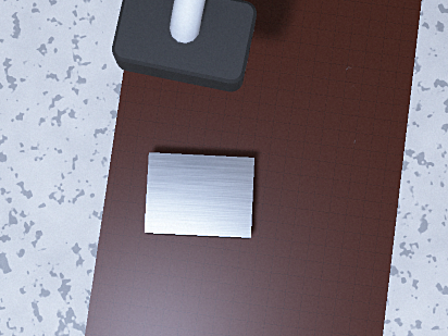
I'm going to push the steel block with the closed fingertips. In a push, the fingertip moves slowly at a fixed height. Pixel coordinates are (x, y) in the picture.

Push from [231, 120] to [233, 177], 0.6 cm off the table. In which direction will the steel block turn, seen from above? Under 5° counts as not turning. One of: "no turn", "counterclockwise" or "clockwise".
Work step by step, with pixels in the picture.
In the picture, it goes mostly down.
The center of mass is at [199, 196].
The push's line passes right of the center of mass.
Pushing down, right of the center of mass, turns it clockwise.
Answer: clockwise
